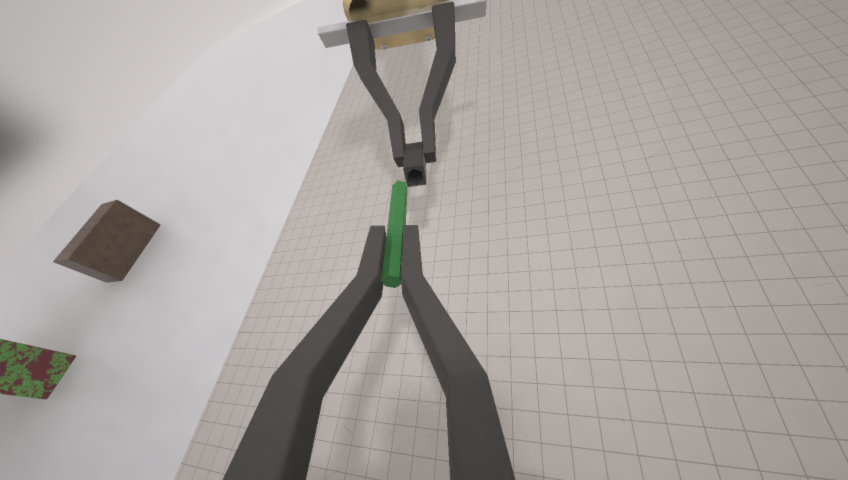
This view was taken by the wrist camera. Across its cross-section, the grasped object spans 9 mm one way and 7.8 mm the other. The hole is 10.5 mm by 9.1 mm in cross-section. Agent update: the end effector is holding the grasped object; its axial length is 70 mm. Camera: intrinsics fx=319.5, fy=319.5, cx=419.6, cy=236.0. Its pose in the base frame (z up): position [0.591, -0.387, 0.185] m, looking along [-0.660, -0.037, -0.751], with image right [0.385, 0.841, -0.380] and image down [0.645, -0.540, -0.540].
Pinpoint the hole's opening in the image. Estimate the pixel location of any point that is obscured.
[415, 176]

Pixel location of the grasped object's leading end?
[400, 186]

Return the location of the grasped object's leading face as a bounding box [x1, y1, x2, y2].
[392, 180, 407, 192]

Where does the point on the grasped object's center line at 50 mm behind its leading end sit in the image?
[394, 248]

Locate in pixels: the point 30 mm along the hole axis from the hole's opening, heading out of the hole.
[414, 208]

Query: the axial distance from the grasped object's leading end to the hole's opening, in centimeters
0.6 cm

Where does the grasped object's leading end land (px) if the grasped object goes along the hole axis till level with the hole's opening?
[400, 180]

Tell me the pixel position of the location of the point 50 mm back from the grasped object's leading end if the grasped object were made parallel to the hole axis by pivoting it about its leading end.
[394, 248]

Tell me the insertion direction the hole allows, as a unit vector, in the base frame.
[-0.92, 0.34, -0.18]

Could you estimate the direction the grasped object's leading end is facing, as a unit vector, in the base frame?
[-0.92, 0.34, -0.18]

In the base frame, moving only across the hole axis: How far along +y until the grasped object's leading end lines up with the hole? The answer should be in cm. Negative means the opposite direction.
0.8

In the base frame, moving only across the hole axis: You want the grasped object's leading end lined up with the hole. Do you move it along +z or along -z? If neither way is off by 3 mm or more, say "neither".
neither

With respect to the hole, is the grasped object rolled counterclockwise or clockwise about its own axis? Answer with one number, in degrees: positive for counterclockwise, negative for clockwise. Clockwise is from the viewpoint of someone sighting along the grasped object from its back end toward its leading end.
5.1

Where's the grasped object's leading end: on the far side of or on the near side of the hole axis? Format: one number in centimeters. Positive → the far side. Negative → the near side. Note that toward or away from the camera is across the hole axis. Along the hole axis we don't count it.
0.3

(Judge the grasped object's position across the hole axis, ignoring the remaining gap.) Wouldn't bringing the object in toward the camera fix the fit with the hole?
Yes
